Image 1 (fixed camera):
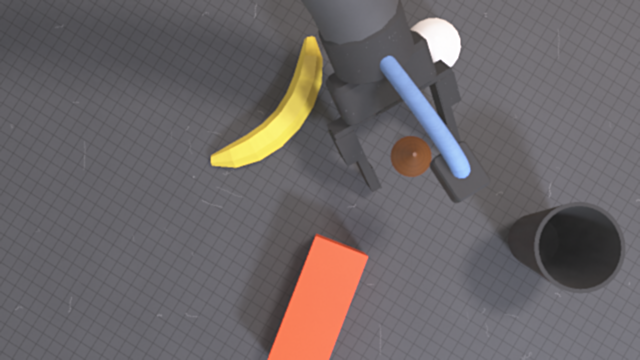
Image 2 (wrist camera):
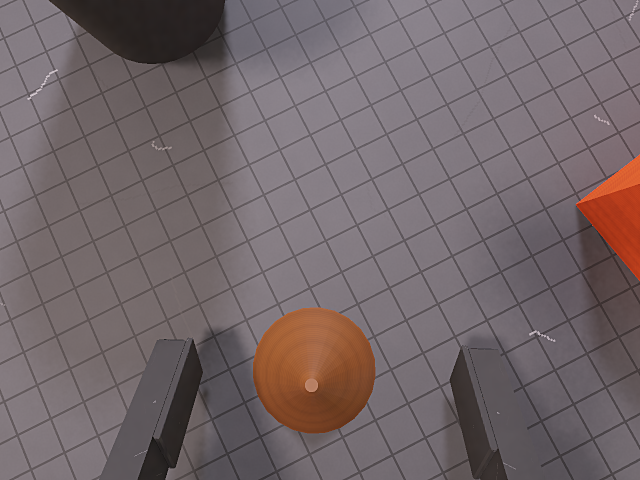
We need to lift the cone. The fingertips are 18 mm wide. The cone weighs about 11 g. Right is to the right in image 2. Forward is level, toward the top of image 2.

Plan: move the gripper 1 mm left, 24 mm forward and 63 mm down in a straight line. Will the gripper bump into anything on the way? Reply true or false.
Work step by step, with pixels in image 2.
Path of the gripper's tip: (325, 358) to (323, 284)
Height above the table: 14 mm to -49 mm
After 9 mm, a finger hits the table at (208, 356).
Answer: true
